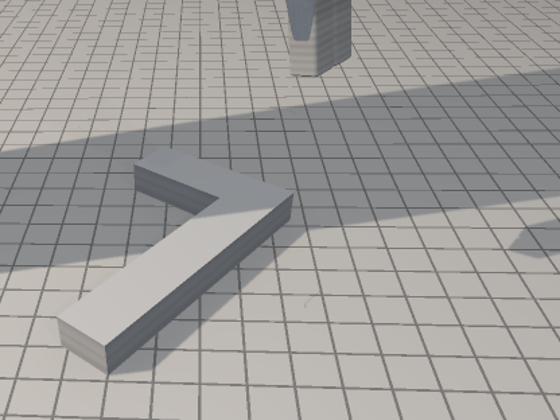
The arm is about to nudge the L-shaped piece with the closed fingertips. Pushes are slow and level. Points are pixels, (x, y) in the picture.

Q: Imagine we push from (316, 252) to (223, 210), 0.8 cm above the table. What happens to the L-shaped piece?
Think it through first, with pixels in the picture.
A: In the picture, it goes mostly left.
The center of mass is at (189, 236). Projected to the push's height, it's at (189, 231).
The push's line passes above the center of mass.
Pushing left, above the center of mass, turns it counterclockwise.
Answer: It slides, and turns counterclockwise by about 20° (seen from above).
